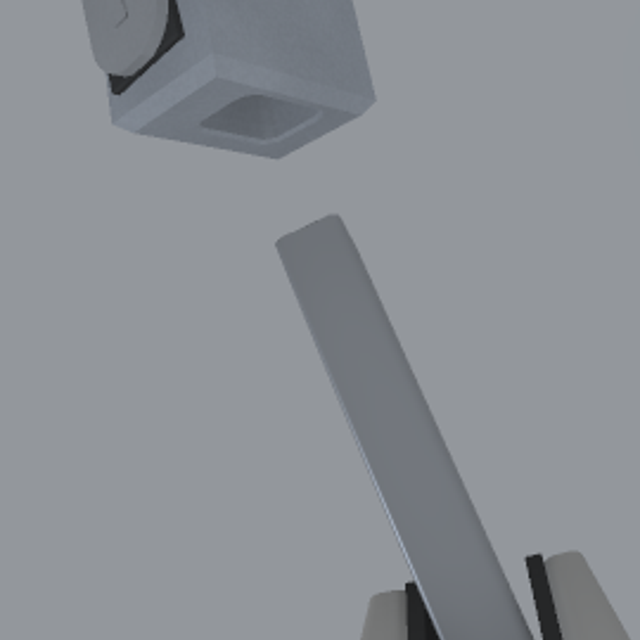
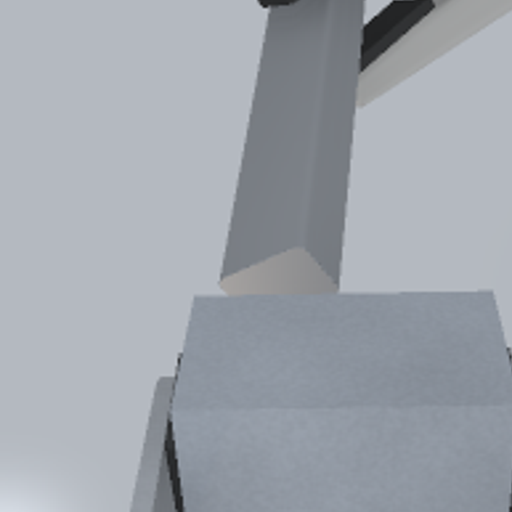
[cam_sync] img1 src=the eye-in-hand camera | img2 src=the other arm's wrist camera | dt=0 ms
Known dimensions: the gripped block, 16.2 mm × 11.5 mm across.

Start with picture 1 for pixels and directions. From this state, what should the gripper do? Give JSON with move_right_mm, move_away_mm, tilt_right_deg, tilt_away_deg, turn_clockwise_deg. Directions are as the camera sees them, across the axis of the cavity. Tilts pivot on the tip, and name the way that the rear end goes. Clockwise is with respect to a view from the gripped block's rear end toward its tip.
{"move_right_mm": -5.2, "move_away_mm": -7.2, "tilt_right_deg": -10, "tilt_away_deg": 14, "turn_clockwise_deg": -31}
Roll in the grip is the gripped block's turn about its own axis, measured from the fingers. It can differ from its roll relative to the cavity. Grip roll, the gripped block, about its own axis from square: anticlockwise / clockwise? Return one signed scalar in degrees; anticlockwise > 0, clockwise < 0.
1.3
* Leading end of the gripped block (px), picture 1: (317, 246)
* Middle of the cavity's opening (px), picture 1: (260, 121)
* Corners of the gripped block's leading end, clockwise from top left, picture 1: (272, 241), (337, 210), (358, 251), (299, 279)
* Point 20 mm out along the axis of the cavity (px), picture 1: (282, 234)
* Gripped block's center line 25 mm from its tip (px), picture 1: (373, 376)
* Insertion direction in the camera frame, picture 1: [-0.22, -0.96, 0.19]
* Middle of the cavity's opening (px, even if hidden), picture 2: (336, 357)
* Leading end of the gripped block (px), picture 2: (278, 287)
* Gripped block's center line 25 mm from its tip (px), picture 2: (293, 178)
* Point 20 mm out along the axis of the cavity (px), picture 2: (336, 285)
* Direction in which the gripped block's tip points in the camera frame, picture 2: [-0.07, 0.81, -0.58]
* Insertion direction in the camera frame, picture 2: [0.01, 0.61, -0.79]
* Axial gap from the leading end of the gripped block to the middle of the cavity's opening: 21.3 mm
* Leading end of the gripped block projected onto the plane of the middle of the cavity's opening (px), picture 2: (272, 363)
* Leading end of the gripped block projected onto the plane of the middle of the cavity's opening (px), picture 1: (293, 131)
